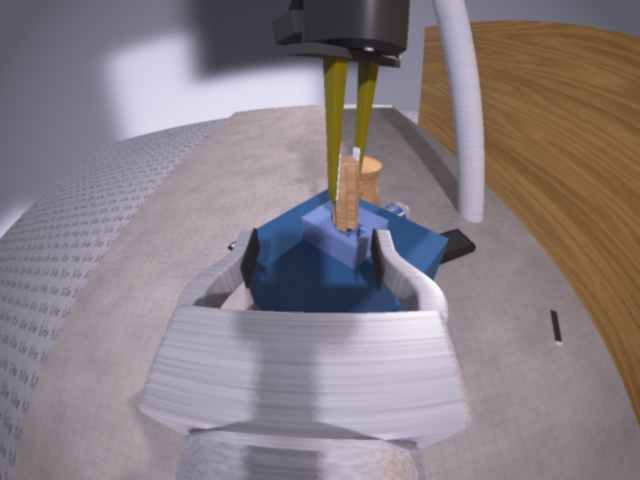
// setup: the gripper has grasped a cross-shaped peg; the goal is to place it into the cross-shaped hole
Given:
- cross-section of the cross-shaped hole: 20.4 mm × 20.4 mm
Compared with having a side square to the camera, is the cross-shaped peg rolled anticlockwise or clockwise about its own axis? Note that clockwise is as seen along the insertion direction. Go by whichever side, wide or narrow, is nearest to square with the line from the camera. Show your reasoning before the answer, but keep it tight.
Across its tip, its midline runs from (335, 222) to (355, 227)
Square to the camera, that would run from (334, 225) to (356, 225)
So it's rolled about 24° clockwise
Answer: Clockwise
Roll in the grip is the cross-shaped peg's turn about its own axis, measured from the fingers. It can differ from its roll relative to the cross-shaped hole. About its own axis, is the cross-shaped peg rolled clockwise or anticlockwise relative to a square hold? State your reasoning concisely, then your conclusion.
Across its tip, its midline runs from (335, 222) to (355, 227)
Square in the fingers, that would run from (337, 221) to (354, 229)
So it's rolled about 14° anticlockwise
Answer: Anticlockwise
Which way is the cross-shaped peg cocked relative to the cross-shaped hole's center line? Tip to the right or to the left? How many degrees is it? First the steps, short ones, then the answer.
Tip at (345, 225)
50 mm back along its center line: (345, 164)
If it were straight, that would be at (347, 165)
The difference has a component of 2.0 px to the left
At about 1.48 px/mm, that's 2.0 / 1.48 = 1.4 mm
Its rear end leans asin(1.4 / 50) = 2° that way, so its tip points to the right
Answer: Right, 2°
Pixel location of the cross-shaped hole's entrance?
(351, 227)
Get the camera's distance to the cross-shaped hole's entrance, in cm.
20.9 cm
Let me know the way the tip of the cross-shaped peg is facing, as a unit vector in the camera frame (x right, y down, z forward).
[0.05, 0.79, 0.62]
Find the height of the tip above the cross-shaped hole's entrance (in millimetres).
2.5 mm
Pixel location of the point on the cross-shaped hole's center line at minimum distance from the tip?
(351, 224)
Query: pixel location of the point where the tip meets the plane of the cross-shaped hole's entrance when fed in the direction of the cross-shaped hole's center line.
(345, 227)
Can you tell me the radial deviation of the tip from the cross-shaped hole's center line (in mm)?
4.9 mm
